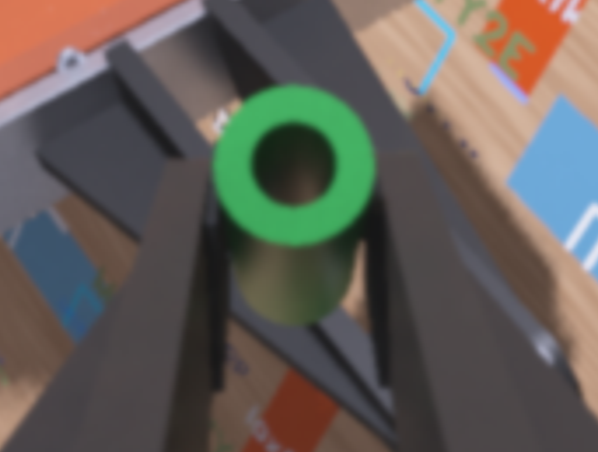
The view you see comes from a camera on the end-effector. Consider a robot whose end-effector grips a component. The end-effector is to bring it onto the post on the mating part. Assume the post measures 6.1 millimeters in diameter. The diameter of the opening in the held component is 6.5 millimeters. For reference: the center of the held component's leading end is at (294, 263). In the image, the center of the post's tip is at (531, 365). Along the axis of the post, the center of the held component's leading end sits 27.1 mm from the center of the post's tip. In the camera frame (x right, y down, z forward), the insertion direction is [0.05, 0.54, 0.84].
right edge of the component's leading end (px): (354, 275)
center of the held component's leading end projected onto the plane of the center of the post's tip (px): (298, 347)
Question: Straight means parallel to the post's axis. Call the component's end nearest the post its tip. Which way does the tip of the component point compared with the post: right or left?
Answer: Left
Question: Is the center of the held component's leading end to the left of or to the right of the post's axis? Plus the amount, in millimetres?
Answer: left, 25 mm
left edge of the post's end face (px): (509, 361)
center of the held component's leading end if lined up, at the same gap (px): (561, 282)
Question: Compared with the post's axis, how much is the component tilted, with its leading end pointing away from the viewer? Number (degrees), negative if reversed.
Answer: +9
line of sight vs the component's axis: 10°
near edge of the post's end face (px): (528, 386)
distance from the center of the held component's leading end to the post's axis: 25 mm
